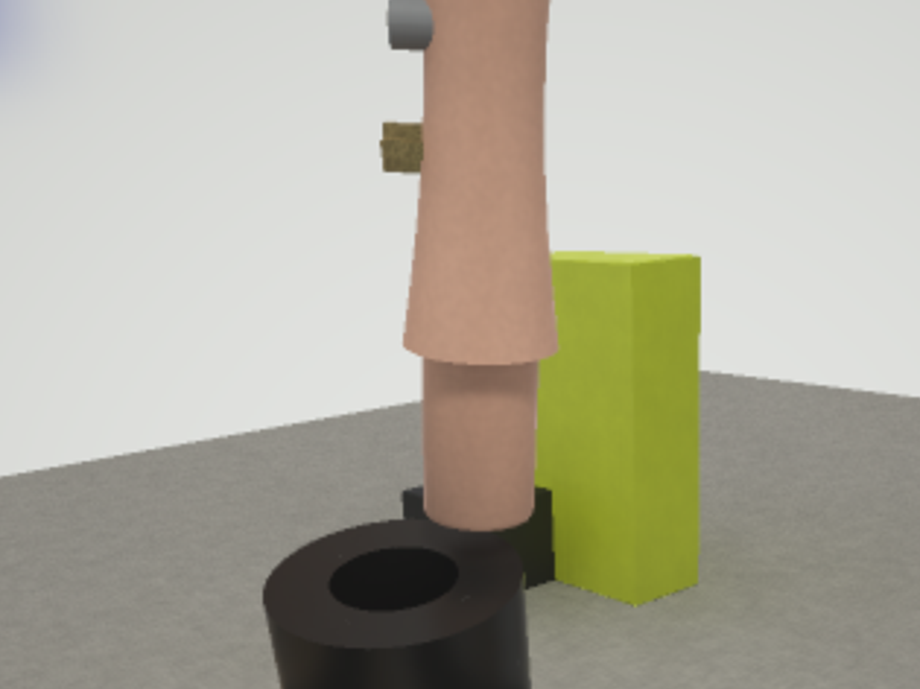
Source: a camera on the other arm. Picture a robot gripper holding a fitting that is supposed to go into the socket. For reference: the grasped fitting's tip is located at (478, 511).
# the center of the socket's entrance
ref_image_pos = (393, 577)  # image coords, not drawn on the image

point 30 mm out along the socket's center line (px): (349, 251)
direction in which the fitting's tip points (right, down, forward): [-0.04, 0.89, 0.46]
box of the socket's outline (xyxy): [328, 547, 458, 611]
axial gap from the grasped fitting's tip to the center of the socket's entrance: 3.1 mm
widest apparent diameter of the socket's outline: 131 px
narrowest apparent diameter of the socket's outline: 63 px
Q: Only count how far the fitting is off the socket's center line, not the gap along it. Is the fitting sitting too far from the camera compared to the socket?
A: Yes
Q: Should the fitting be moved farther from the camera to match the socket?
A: No
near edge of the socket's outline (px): (395, 610)
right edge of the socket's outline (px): (458, 571)
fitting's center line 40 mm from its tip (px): (484, 51)
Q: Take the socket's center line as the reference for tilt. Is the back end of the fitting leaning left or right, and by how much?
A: Right, 6°
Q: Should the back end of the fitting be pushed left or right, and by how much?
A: Left, 6°
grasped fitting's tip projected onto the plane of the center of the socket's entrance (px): (481, 539)
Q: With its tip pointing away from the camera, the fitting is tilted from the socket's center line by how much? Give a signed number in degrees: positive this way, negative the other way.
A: -4
